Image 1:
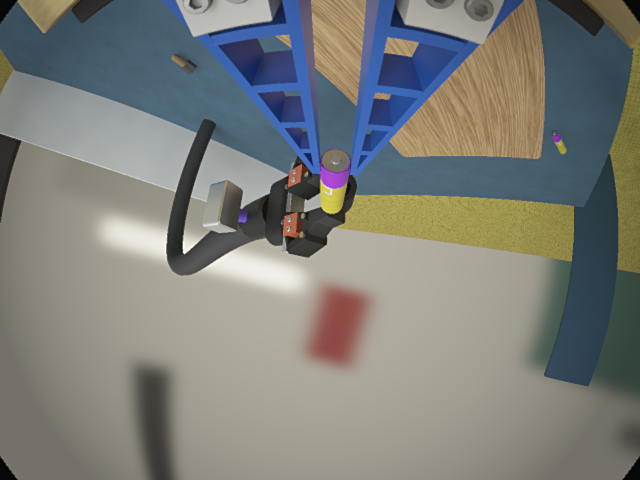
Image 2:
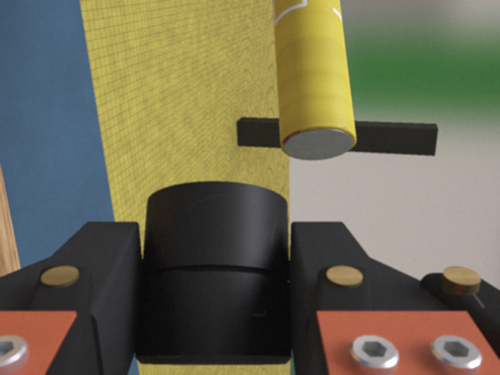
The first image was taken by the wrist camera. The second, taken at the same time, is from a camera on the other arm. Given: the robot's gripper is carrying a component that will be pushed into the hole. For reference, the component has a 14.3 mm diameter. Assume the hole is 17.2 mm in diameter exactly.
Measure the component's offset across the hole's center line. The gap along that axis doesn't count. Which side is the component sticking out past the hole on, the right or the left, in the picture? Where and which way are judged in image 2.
right

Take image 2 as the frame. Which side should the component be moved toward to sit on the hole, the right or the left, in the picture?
left

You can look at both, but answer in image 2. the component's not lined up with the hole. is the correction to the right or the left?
to the left

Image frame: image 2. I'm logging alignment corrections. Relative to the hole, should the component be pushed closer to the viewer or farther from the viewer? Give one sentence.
It should be pushed farther from the viewer.

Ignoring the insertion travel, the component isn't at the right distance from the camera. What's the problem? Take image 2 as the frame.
It's too close to the camera.

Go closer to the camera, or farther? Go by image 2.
Farther.

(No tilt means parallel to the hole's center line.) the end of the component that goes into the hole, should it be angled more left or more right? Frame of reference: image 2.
left

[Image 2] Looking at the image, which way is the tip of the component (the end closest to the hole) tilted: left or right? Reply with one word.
right
